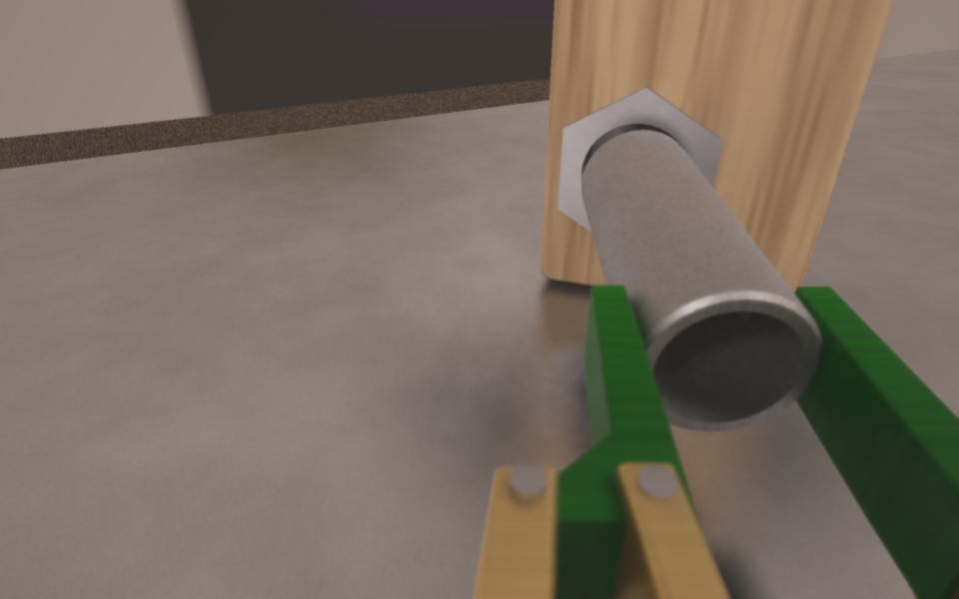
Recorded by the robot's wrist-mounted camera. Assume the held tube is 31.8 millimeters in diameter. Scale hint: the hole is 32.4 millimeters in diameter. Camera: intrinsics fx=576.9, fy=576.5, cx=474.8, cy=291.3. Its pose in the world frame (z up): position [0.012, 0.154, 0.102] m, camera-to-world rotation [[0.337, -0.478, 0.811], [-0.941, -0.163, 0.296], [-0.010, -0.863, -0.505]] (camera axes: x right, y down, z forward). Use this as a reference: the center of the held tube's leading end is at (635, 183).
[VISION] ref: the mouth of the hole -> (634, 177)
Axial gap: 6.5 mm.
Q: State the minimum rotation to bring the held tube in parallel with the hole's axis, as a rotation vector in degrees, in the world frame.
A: [0, 3, -17]
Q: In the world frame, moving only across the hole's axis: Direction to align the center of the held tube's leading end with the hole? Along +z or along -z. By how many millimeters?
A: 0.5 mm -z
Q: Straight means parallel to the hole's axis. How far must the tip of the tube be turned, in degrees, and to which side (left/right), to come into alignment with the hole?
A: 17 degrees, right
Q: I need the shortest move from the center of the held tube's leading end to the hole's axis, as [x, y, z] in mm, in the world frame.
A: [0.0, 1.0, -0.5]
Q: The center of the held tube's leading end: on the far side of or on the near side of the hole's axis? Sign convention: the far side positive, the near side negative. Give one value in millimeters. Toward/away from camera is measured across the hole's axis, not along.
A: -0.7
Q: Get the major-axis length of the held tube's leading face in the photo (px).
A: 113
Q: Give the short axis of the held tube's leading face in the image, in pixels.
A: 97
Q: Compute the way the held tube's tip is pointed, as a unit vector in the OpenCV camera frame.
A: [0.04, -0.55, 0.84]
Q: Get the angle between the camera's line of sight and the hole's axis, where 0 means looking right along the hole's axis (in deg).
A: 19
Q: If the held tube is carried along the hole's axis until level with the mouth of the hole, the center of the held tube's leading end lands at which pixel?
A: (637, 176)
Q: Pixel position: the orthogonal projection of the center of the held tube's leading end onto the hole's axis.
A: (631, 184)
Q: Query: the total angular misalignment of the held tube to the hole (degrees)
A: 17
